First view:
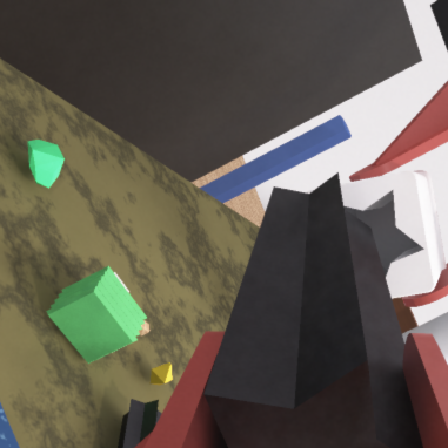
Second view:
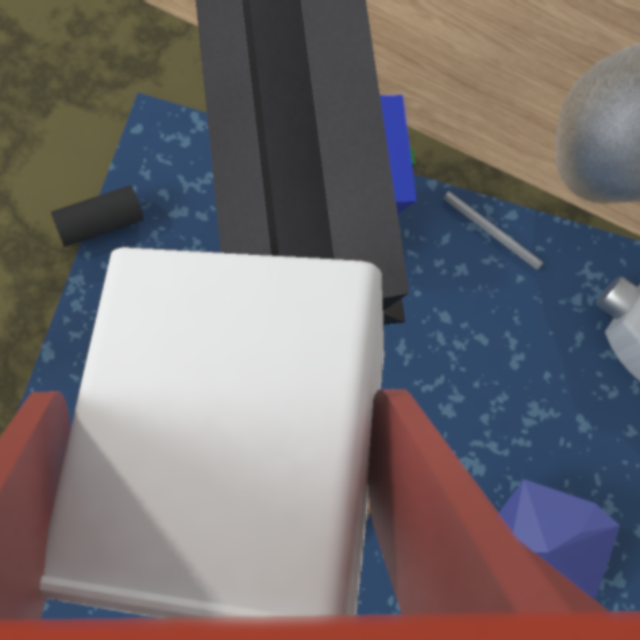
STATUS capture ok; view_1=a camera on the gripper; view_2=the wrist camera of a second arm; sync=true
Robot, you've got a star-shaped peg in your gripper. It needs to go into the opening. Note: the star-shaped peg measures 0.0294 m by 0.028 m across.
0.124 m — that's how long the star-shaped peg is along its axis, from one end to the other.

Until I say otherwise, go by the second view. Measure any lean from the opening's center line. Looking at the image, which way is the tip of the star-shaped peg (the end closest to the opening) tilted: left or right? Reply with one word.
right
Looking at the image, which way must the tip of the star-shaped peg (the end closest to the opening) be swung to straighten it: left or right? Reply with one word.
left
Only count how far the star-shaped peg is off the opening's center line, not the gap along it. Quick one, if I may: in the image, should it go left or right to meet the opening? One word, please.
left
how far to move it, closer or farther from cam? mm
closer, 11.4 mm
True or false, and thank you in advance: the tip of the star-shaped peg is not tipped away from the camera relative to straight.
False
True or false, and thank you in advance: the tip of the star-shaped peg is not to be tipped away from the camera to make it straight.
True
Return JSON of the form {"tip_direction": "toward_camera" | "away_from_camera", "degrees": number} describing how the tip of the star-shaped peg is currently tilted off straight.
{"tip_direction": "away_from_camera", "degrees": 8}
